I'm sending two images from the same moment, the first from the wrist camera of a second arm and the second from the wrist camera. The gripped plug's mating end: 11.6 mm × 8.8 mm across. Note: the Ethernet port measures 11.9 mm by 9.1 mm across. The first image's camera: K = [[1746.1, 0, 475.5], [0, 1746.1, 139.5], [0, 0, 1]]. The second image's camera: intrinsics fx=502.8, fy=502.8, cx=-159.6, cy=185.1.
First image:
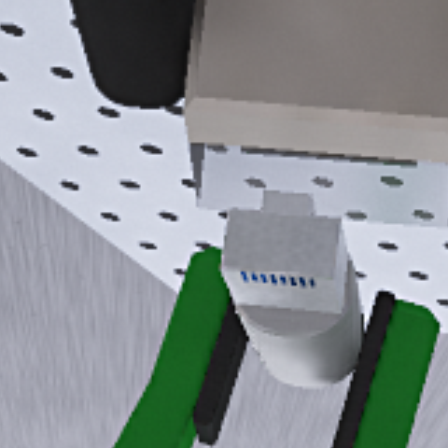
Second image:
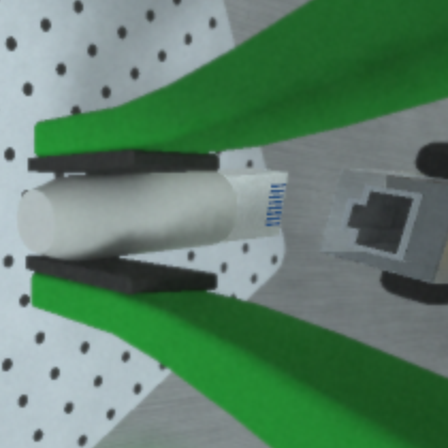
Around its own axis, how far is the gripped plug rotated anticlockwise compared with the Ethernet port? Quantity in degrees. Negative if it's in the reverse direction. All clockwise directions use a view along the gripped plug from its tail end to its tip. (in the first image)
2
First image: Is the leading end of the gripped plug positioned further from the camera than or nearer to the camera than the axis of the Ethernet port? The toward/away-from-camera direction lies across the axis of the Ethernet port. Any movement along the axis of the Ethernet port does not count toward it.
nearer
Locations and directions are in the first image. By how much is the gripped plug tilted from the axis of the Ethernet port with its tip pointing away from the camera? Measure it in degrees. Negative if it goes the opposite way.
0
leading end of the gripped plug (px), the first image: (280, 242)
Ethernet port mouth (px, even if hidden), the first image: (334, 106)
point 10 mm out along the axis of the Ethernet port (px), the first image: (330, 145)
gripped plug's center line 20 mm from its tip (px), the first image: (296, 290)
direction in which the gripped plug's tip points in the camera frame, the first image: [0.02, -0.33, -0.94]
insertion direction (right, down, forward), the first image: [0.10, -0.32, -0.94]
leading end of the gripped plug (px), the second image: (264, 200)
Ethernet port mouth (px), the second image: (383, 222)
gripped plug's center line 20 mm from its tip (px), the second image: (180, 208)
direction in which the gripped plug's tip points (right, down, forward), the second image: [0.96, -0.06, 0.27]
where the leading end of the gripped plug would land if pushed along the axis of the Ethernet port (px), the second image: (396, 203)
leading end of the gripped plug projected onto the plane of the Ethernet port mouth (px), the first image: (280, 115)
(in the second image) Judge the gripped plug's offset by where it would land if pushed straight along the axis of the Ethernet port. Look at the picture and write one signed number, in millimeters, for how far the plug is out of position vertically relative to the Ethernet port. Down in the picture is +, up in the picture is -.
-3.8 mm
